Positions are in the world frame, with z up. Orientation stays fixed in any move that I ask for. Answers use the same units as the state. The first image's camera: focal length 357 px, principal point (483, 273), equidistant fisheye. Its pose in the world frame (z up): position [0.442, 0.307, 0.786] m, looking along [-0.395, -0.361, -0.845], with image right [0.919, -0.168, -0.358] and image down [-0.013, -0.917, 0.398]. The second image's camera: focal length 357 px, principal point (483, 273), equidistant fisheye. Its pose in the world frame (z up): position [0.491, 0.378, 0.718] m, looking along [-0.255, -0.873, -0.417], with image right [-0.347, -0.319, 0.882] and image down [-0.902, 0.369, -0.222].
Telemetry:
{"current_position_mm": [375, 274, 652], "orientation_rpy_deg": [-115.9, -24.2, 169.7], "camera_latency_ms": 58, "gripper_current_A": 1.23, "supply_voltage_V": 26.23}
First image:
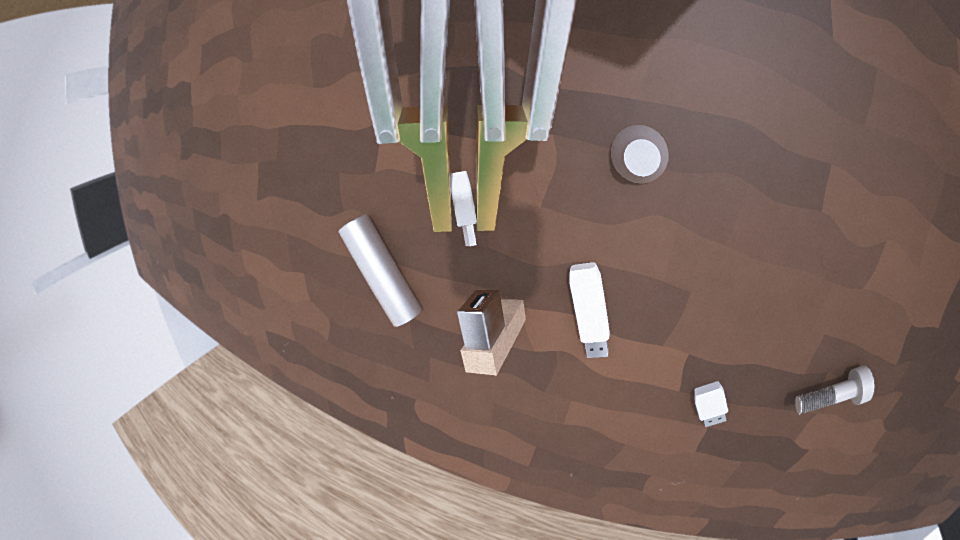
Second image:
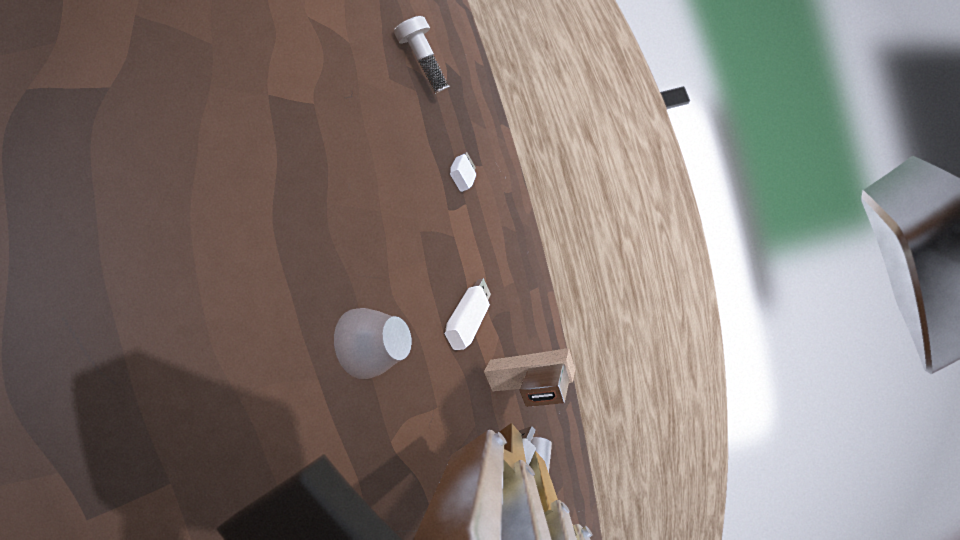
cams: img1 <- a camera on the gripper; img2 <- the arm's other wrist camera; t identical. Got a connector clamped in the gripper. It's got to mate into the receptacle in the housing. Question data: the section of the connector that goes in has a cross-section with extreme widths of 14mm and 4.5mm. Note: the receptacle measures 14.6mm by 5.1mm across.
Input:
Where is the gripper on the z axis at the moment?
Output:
652 mm
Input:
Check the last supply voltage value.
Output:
26.23 V
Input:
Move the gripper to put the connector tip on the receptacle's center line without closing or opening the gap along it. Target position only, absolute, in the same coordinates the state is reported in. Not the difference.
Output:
[375, 274, 655]
